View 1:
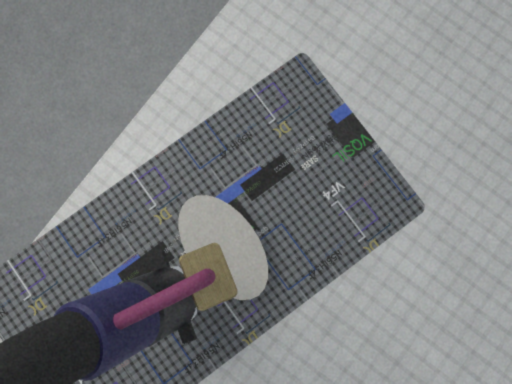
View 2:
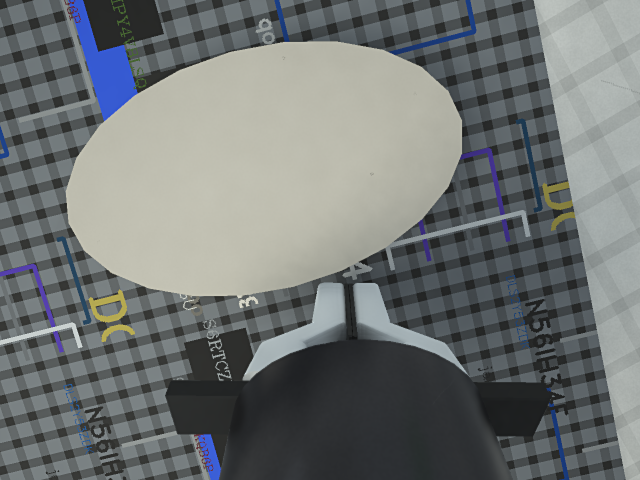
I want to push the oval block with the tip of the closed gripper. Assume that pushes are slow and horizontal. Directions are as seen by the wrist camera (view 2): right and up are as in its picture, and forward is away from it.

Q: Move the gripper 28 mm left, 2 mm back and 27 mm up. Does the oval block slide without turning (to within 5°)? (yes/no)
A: no
